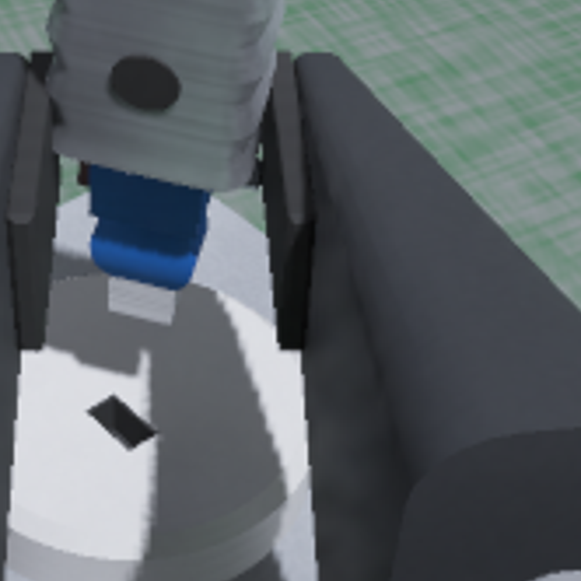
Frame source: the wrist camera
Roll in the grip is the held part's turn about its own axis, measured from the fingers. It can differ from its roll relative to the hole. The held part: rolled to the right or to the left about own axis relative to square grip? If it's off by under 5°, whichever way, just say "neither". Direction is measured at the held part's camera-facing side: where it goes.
Left
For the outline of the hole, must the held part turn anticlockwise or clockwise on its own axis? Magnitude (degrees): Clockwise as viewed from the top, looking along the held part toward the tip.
Clockwise, 34°
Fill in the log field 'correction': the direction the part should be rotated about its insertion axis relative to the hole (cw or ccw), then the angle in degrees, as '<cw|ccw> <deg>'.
cw 34
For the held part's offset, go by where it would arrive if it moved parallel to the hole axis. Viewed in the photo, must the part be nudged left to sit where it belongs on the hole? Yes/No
Yes
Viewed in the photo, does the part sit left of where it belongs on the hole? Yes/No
No
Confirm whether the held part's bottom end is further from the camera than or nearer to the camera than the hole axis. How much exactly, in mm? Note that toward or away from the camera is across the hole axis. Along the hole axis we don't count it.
Further, 1.6 mm
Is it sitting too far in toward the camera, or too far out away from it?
Too far out away from it
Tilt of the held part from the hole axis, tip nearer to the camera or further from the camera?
Further
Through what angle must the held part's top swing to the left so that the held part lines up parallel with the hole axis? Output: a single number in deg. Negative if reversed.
1
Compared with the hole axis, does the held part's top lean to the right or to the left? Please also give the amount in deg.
Right, 1°
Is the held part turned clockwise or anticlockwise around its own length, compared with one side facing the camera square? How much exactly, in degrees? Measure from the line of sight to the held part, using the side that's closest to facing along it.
Clockwise, 12°
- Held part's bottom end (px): (143, 306)
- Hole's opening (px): (121, 422)
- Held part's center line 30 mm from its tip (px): (162, 73)
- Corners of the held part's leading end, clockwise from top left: (116, 287), (178, 302), (170, 326), (107, 310)
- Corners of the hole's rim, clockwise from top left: (88, 411), (113, 396), (155, 433), (129, 449)
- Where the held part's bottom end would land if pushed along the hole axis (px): (138, 411)
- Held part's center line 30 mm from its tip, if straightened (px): (156, 51)
